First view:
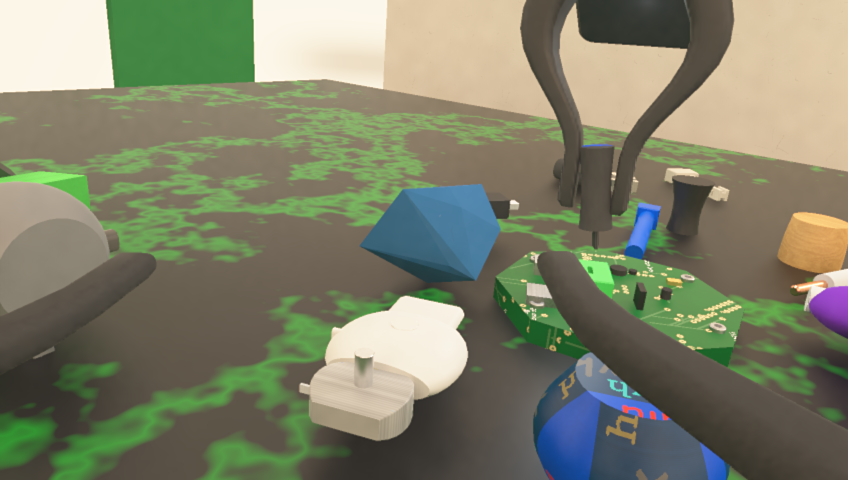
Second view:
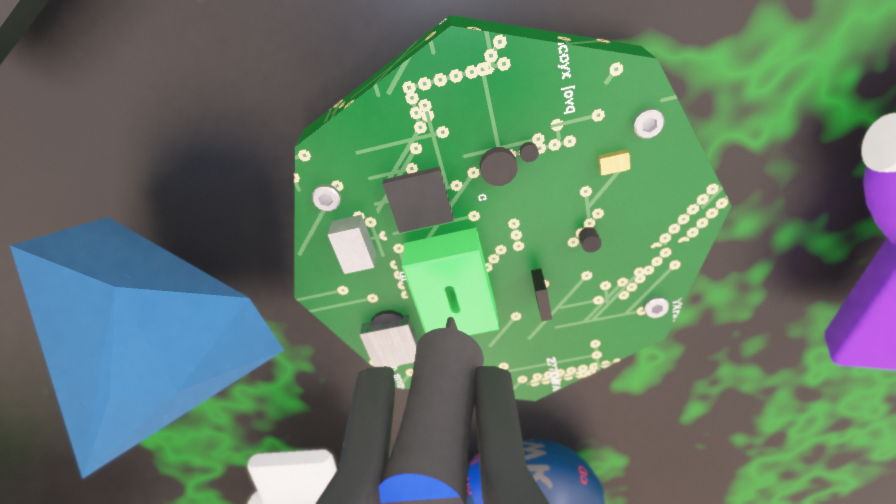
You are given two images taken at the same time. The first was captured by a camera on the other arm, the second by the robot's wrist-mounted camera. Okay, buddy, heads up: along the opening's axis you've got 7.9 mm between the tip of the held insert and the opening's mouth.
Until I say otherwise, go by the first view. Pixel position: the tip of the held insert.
(595, 247)

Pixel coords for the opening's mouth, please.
(590, 269)

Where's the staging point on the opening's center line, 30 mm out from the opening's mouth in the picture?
(606, 181)

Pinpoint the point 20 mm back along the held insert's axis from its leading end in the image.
(596, 186)

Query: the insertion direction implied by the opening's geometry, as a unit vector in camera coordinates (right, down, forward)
[-0.07, 0.94, 0.34]

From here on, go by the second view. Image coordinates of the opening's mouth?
(452, 300)

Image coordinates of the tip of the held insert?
(454, 330)

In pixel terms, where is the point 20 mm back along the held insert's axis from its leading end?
(436, 423)

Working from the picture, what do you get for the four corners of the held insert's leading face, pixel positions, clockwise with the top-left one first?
(446, 316), (453, 315), (463, 343), (456, 344)

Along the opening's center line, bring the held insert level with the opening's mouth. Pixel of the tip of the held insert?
(453, 300)

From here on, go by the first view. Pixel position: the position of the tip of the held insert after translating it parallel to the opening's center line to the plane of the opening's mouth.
(591, 269)

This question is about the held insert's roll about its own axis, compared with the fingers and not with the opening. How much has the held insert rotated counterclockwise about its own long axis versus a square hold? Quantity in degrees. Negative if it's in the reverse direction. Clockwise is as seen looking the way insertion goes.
17

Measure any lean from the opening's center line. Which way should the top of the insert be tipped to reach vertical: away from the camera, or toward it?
toward

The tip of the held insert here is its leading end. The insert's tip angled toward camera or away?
toward

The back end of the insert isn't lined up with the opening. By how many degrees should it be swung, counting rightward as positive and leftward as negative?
+8°

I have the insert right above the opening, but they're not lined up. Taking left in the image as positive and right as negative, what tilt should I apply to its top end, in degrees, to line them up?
-8°

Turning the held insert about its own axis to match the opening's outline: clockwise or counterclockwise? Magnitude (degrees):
3° clockwise
